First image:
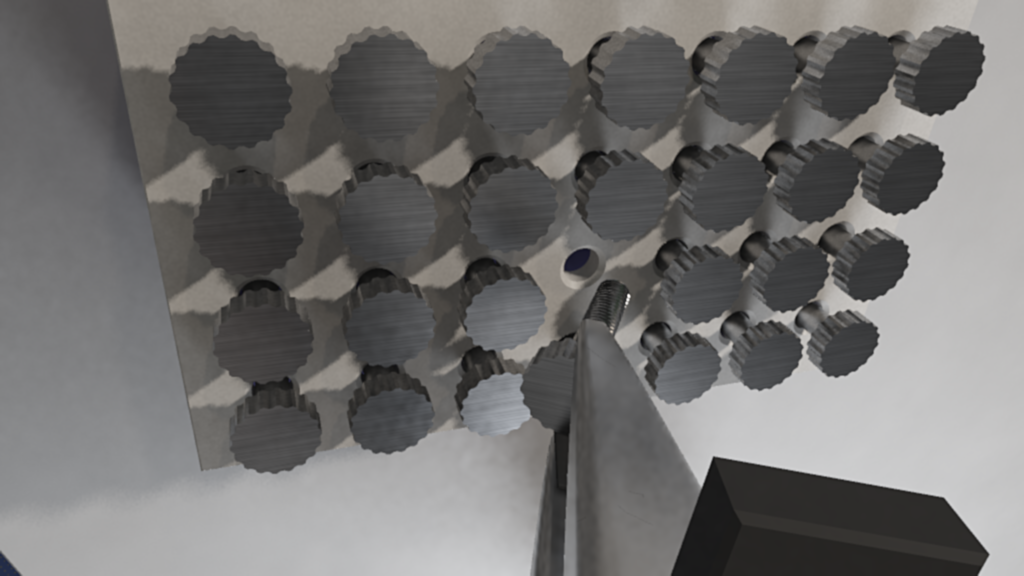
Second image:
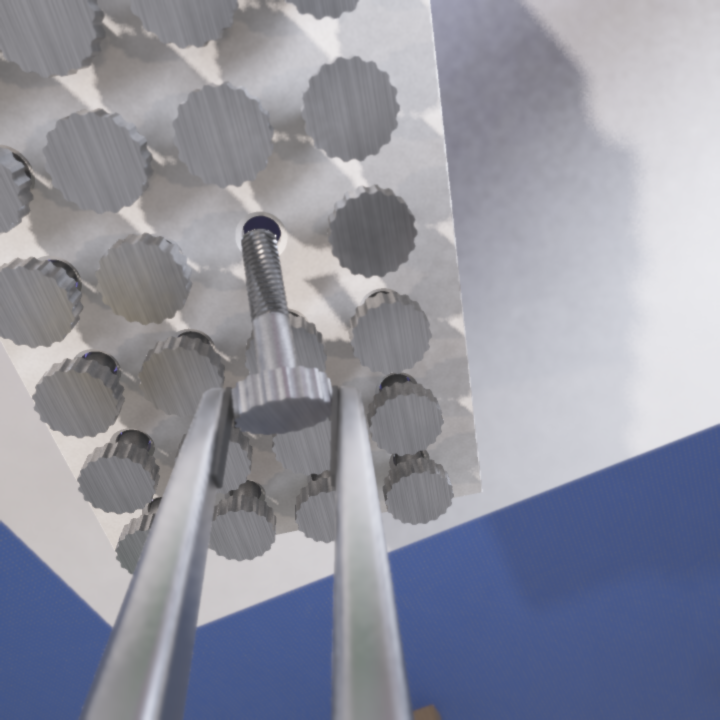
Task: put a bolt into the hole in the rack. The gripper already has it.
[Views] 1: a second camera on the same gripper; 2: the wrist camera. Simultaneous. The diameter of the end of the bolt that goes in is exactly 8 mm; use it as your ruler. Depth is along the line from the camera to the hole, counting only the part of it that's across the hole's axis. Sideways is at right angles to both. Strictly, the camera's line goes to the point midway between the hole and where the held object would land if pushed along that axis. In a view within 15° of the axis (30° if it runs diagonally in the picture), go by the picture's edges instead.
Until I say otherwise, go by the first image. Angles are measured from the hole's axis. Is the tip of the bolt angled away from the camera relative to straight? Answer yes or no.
yes
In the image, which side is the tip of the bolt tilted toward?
Right
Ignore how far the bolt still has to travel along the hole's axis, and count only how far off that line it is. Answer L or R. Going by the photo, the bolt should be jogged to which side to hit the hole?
L
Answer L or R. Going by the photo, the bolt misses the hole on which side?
R
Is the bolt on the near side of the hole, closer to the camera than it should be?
No
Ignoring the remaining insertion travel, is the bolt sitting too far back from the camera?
Yes.
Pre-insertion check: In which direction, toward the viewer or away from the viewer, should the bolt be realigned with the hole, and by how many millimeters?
Toward the viewer, 2.4 mm
